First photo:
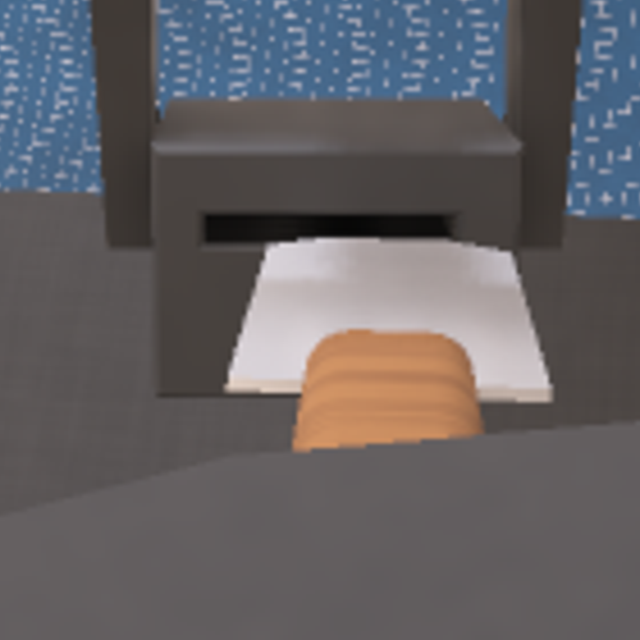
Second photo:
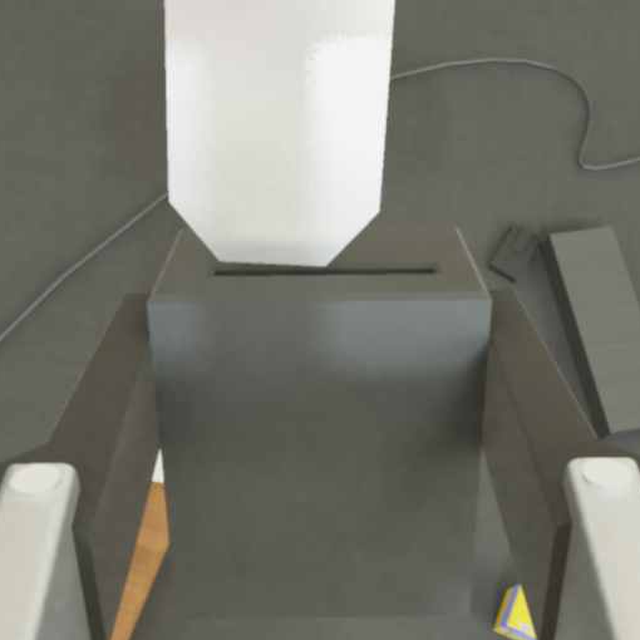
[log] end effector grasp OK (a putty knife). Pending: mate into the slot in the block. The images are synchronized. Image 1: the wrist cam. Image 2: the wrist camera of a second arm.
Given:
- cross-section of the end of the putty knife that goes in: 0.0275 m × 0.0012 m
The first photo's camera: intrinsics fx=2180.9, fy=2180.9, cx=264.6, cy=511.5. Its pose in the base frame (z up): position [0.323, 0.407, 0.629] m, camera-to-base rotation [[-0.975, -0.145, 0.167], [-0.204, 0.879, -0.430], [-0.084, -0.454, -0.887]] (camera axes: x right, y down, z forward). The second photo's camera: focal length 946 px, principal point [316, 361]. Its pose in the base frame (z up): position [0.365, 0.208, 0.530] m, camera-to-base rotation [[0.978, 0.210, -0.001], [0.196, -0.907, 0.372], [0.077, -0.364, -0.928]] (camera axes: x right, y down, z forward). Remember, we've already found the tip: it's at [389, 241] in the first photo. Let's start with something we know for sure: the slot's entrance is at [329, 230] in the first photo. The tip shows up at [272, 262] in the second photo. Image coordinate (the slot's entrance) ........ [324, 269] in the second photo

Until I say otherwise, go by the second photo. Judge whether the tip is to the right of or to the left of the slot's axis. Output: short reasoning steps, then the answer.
Tip at [272, 262], slot at [324, 269]
Gap along the axis ≈ 0.5 mm
Pushed straight in, it lands at [272, 266]
Its miss has a component of 51.5 px to the left
Scale that way ≈ 7.41 px/mm
Offset = 51.5 / 7.41 = 7.0 mm
Answer: left
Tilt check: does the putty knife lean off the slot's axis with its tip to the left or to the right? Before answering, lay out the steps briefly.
Tip at [272, 262]
30 mm back along its center line: [278, 29]
If it were straight, that would be at [265, 28]
The difference has a component of 13.6 px to the right
At about 8.2 px/mm, that's 13.6 / 8.2 = 1.7 mm
Its rear end leans asin(1.7 / 30) = 3° that way, so its tip points to the left
Answer: left
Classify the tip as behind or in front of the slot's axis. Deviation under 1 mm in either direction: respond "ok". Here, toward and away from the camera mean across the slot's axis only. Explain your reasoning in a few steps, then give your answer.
Tip at [272, 262], slot at [324, 269]
Gap along the axis ≈ 0.5 mm
Pushed straight in, it lands at [272, 266]
Its miss has a component of 3.3 px away from the viewer
Scale that way ≈ 2.44 px/mm
Offset = 3.3 / 2.44 = 1.4 mm
Answer: behind
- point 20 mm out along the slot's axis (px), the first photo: [335, 261]
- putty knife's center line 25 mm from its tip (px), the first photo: [389, 282]
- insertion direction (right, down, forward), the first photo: [0.00, -0.29, 0.96]
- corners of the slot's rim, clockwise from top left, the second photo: [214, 266], [433, 263], [437, 272], [212, 274]
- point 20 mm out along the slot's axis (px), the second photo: [323, 117]
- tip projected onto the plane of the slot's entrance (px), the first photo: [389, 240]
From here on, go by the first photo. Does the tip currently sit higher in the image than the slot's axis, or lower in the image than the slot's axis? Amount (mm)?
1.2 mm lower
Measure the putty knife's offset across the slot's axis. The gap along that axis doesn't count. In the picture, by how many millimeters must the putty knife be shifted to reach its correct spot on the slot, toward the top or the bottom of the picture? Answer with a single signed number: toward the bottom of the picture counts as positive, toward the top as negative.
-1.2 mm
